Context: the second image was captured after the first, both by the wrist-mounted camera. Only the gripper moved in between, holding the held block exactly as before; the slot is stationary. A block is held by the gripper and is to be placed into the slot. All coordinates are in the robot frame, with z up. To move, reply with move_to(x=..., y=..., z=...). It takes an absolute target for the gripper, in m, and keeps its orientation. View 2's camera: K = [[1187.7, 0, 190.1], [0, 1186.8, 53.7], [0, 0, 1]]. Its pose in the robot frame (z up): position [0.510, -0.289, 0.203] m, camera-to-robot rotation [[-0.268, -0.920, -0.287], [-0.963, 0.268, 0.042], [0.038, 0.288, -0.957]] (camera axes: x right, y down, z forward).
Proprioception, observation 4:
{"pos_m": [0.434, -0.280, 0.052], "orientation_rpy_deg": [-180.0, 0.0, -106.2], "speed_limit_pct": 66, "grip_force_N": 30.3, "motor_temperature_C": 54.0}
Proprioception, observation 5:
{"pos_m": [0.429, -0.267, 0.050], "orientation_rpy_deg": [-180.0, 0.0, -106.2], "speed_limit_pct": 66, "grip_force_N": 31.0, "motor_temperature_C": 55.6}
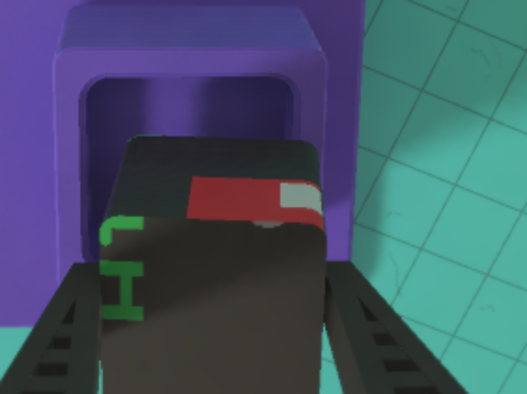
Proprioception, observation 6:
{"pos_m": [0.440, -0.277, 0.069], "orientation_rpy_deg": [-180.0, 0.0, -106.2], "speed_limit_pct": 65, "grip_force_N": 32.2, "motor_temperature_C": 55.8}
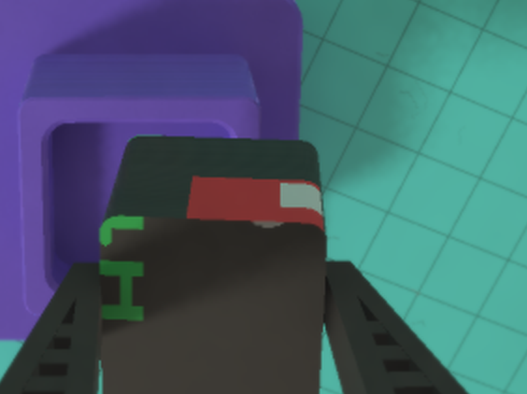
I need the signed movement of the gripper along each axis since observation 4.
[0.006, 0.003, 0.017]

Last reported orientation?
[-180.0, 0.0, -106.2]

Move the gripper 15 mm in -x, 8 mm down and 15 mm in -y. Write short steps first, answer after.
Now at [0.440, -0.277, 0.069]
Move by [-0.015, -0.015, -0.008]
x: 0.440 - 0.015 = 0.425
y: -0.277 - 0.015 = -0.292
z: 0.069 - 0.008 = 0.061
Answer: move_to(x=0.425, y=-0.292, z=0.061)
